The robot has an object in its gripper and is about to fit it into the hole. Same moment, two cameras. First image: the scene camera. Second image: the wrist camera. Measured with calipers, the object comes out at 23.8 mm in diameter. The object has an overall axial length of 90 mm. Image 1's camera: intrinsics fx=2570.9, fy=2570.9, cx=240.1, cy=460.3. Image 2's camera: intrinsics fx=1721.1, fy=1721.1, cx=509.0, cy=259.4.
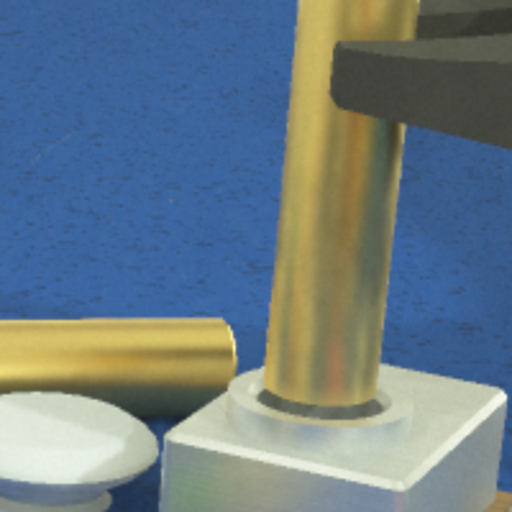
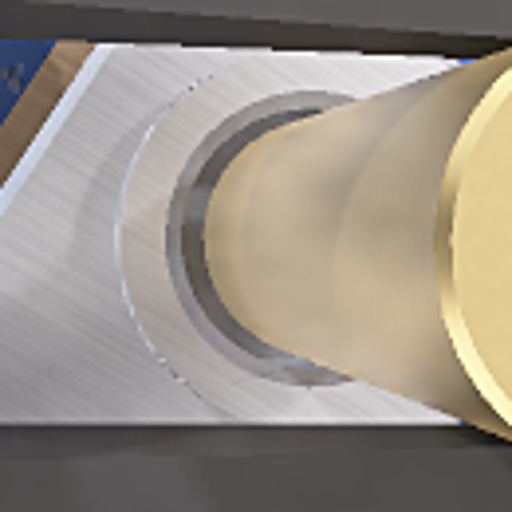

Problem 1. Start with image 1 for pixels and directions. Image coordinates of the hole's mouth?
[320, 395]

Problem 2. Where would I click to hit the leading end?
[319, 387]

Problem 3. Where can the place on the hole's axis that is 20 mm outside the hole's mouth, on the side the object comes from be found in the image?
[329, 304]

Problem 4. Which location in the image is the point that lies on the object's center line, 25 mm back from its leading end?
[331, 272]

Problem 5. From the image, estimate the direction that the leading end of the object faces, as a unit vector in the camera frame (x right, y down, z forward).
[-0.09, 0.94, 0.34]

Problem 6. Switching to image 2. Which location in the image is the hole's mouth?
[315, 238]

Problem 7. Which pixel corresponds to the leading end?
[322, 238]

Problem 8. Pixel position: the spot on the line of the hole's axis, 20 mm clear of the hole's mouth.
[357, 240]

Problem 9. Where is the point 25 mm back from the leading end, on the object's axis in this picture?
[377, 239]

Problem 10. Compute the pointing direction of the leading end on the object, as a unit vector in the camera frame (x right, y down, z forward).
[-0.30, -0.02, 0.96]

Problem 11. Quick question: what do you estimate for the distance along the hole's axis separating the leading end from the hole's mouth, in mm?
1.9

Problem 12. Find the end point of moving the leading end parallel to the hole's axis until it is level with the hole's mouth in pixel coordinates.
[319, 238]

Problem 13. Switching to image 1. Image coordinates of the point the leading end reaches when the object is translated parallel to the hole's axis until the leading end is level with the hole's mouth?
[319, 395]
